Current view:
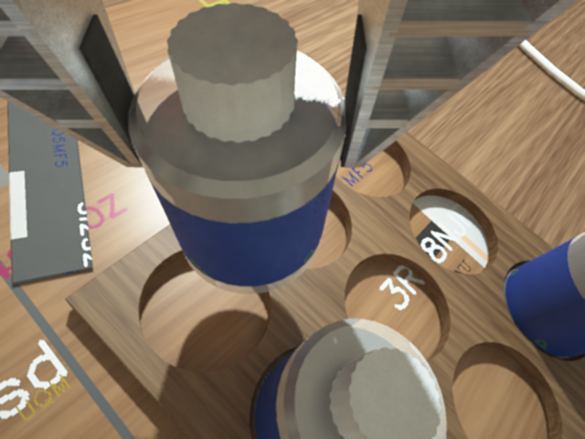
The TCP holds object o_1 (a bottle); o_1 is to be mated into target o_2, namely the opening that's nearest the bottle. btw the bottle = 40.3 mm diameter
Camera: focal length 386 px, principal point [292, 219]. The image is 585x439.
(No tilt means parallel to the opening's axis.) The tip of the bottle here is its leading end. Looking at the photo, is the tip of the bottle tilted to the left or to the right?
To the right.

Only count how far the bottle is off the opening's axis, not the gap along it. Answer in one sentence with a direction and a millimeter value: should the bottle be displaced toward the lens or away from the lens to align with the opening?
It should be displaced 13.9 mm toward the lens.

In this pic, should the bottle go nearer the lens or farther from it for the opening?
Nearer

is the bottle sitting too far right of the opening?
yes

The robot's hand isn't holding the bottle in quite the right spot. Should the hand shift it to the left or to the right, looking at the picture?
It should shift it to the left.

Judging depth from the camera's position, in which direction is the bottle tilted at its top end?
Toward the camera's position
